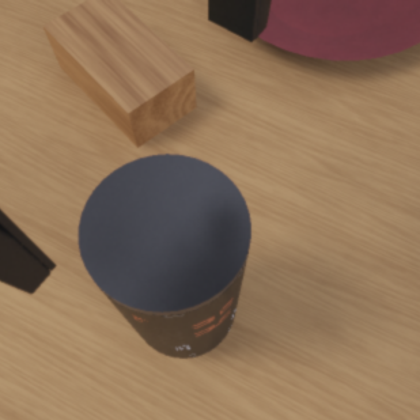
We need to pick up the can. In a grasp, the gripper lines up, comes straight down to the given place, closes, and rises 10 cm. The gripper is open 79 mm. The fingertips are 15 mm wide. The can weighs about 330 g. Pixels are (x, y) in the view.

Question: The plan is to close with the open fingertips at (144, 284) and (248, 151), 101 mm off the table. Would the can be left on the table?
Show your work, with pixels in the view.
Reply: Way in: a finger hits the can at (120, 258).
Answer: Yes
